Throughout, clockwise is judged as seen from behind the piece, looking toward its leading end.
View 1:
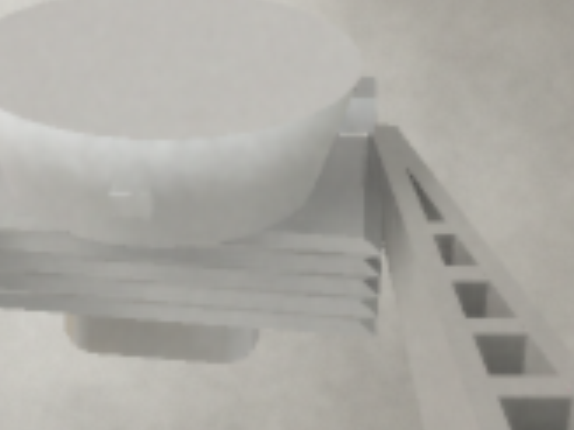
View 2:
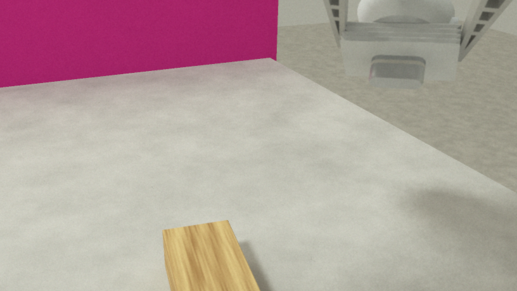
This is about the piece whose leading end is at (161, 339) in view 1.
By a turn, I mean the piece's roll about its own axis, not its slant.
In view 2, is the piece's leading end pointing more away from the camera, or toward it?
toward
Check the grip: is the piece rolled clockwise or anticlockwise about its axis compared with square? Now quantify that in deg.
clockwise, 8°
